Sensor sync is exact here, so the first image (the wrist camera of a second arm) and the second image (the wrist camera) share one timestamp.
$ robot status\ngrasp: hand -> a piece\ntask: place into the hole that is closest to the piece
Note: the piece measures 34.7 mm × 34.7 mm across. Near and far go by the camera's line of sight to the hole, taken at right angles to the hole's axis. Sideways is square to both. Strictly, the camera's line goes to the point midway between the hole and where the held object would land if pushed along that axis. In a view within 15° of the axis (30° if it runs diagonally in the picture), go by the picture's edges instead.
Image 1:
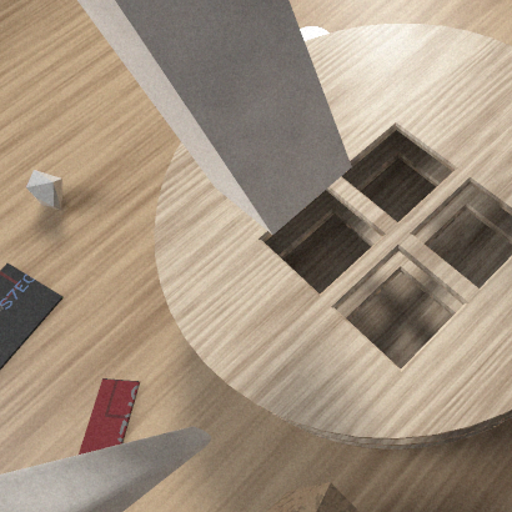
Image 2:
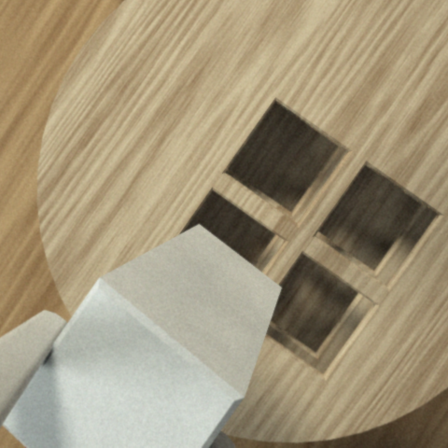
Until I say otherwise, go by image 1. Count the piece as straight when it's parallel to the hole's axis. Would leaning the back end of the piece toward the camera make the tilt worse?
No
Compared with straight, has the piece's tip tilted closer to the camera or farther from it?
Closer to the camera.
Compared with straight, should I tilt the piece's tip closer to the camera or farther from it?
Farther from the camera.
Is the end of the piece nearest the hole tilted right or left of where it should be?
right
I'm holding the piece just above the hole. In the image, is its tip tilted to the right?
Yes
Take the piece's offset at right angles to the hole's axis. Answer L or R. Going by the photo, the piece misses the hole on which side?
L
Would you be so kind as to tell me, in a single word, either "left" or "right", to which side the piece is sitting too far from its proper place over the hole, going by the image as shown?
left
